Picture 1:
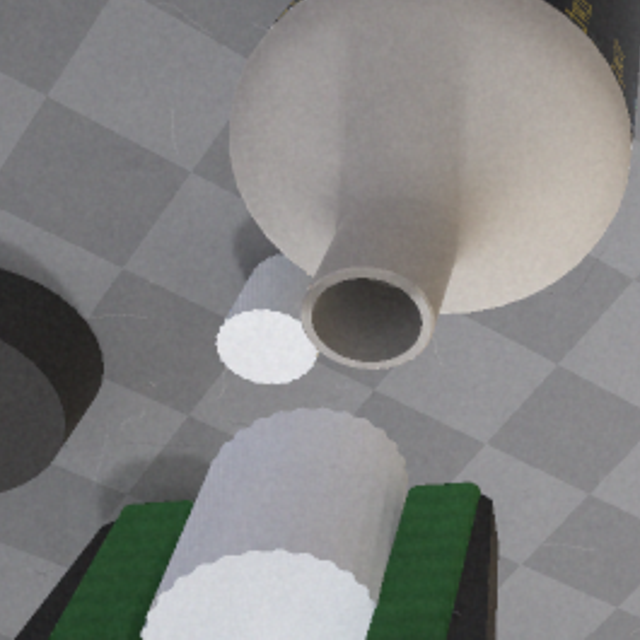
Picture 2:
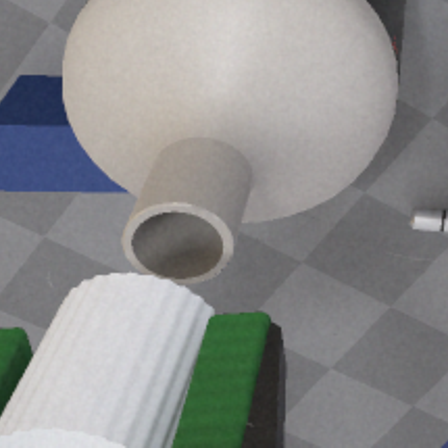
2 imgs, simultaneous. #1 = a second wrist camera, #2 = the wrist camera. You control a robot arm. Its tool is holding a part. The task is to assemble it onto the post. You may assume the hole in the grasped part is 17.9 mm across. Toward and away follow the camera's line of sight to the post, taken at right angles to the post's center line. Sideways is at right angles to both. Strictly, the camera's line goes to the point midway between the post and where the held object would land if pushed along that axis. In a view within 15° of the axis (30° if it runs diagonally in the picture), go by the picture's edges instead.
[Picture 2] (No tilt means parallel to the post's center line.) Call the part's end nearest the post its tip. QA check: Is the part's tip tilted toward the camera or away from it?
The tip is tilted 7.5° toward the camera.

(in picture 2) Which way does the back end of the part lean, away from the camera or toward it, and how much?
Away from the camera, 7.5 degrees.

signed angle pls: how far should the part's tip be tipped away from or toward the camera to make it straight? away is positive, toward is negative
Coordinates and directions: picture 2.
+7.5°

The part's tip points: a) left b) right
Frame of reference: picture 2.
b

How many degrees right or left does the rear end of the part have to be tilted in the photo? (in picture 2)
3.8° right.

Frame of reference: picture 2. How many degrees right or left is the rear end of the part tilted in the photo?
3.8° left.

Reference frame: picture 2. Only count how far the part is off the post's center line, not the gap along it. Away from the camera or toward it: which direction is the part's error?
Toward the camera.

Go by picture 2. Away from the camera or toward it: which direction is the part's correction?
Away from the camera.
